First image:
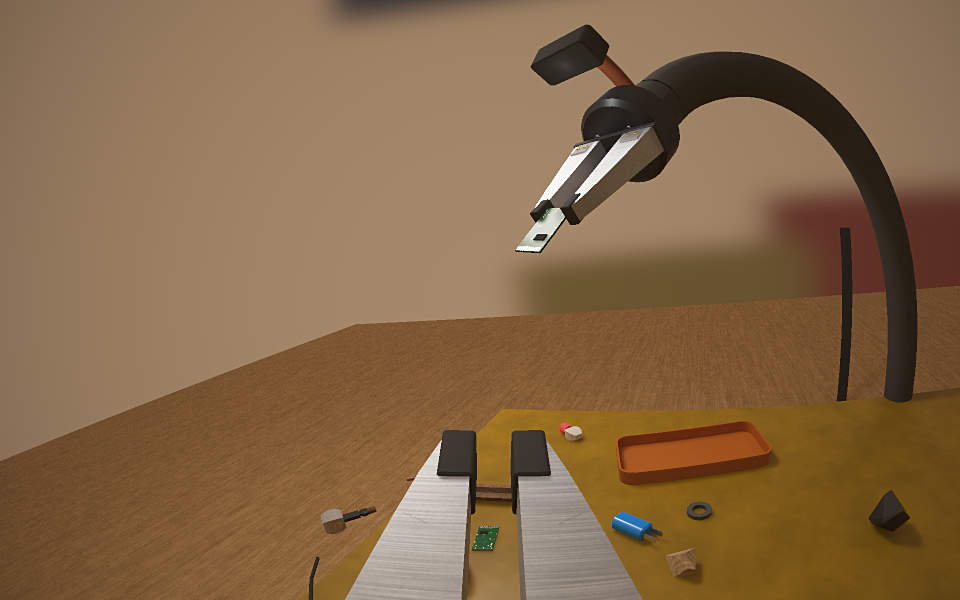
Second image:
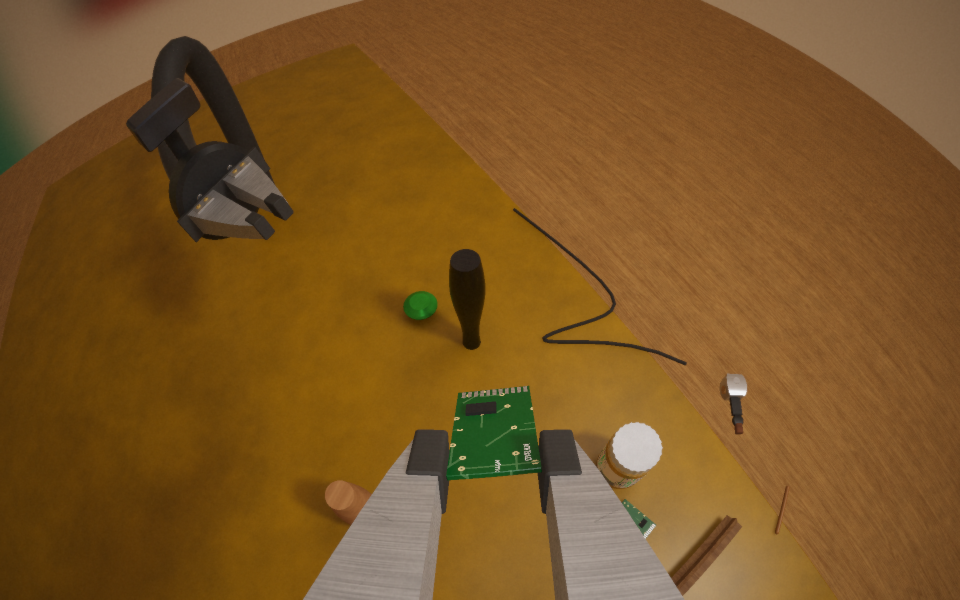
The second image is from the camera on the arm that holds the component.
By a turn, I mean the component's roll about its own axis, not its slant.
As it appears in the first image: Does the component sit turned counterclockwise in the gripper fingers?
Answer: No
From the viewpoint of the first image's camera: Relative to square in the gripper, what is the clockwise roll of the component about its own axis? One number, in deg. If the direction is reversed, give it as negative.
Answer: 6.6
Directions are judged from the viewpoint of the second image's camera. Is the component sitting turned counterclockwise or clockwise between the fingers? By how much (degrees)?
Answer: Counterclockwise, 6.6°
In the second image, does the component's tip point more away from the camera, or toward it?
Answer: Away
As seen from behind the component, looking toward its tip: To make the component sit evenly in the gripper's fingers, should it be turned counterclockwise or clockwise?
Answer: Clockwise
